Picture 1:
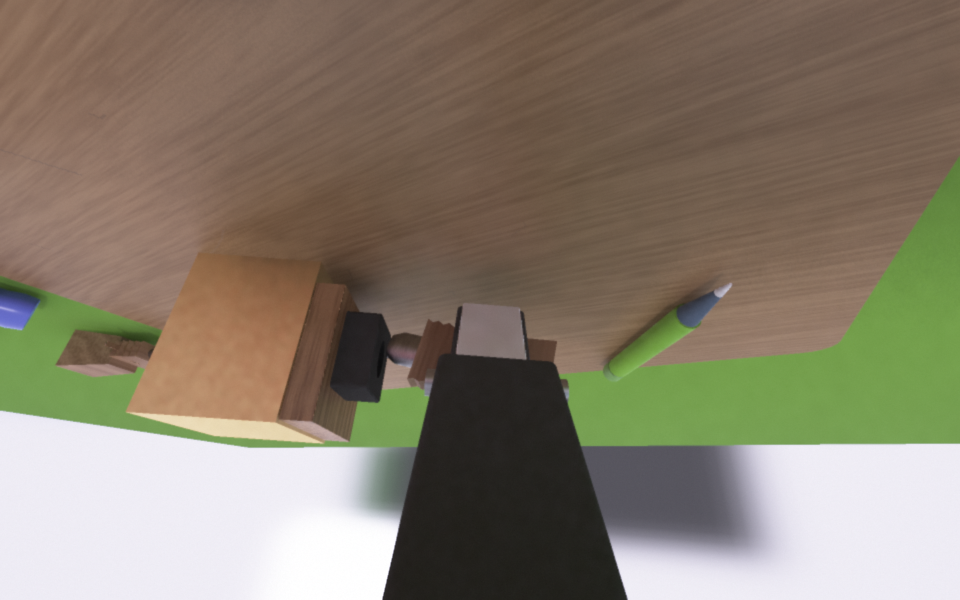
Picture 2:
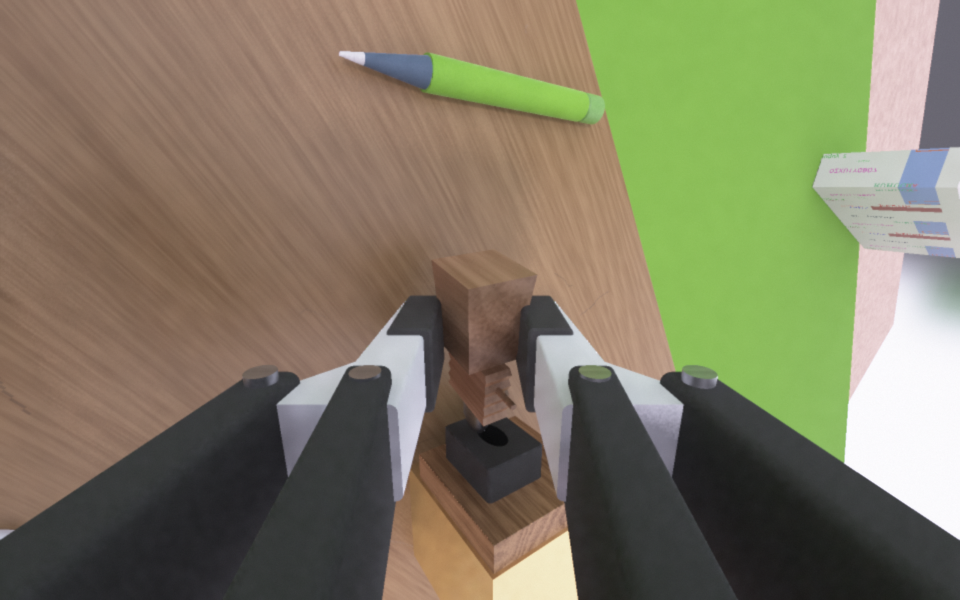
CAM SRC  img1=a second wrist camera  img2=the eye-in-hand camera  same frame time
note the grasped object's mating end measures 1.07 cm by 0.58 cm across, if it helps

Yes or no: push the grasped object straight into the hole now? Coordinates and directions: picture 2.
No. Tilt the grasped object's rear end 3° left and 11° farther from the camera, pivoting on its leading end. Turn it 3° counterclockwise, as seen from its rear end. Shift the grasped object 0.49 cm right and 0.09 cm closer to the camera. Then slide it straight in.
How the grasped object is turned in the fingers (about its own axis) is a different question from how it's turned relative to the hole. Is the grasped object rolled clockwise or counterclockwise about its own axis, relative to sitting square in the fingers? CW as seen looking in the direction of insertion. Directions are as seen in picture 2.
counterclockwise
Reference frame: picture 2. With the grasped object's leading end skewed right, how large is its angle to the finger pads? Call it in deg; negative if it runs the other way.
-2
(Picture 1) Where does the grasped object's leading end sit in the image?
(390, 345)
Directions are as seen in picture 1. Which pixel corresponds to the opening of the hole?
(380, 359)
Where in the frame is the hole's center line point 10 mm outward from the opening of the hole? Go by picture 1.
(412, 361)
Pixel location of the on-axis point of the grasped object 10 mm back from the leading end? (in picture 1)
(420, 352)
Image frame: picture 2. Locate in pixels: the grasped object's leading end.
(475, 424)
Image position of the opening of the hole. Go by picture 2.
(492, 434)
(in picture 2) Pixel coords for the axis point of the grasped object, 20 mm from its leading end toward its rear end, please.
(478, 368)
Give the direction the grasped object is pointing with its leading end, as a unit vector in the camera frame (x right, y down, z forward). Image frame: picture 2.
[-0.04, 0.89, 0.45]
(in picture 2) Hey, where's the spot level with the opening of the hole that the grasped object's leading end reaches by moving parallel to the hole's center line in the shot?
(475, 433)
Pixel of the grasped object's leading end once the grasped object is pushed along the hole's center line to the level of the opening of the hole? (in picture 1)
(380, 344)
